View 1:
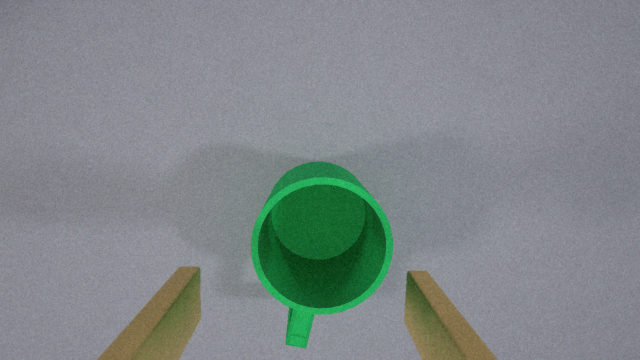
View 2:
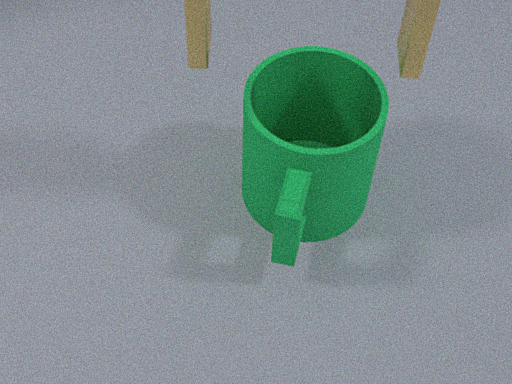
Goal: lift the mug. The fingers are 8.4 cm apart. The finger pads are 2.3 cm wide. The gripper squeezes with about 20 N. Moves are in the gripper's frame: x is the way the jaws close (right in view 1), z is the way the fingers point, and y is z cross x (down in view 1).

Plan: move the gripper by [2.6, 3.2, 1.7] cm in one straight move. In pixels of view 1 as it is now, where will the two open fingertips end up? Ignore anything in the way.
[268, 344] and [447, 346]

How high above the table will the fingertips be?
9.6 cm

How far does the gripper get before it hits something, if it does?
All the way
